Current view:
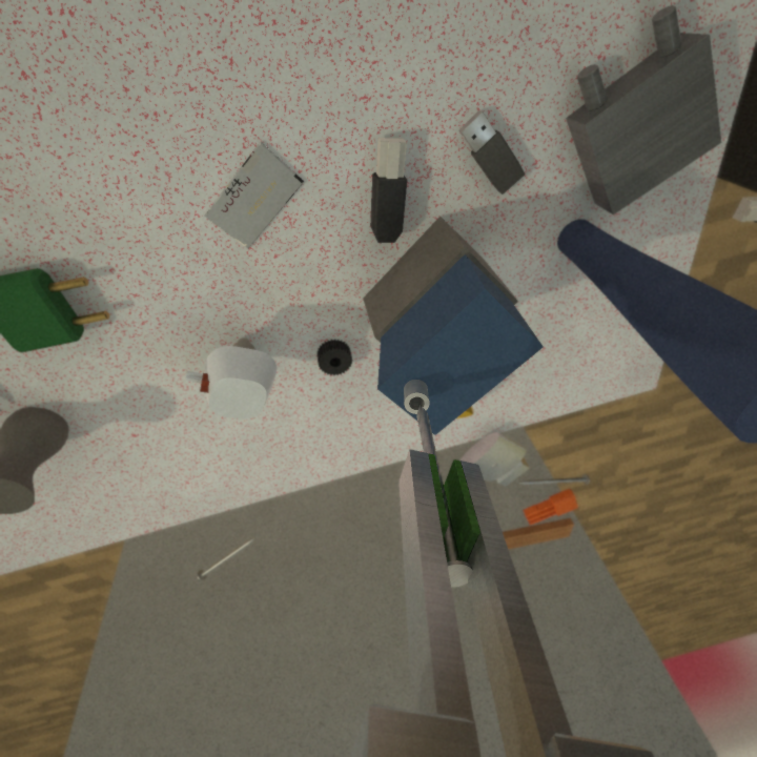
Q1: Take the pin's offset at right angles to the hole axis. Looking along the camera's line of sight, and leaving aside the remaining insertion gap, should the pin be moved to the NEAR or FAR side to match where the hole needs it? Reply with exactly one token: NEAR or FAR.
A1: NEAR

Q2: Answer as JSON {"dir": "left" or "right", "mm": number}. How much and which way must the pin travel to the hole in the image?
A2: {"dir": "left", "mm": 1.2}

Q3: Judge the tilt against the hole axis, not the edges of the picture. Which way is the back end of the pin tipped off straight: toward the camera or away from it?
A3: The back end is tipped away from the camera.

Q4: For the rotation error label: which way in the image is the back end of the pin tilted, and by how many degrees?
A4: Right, 4°

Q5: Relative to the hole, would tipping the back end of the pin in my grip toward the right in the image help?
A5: No

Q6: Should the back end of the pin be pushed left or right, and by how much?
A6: Left, 4°
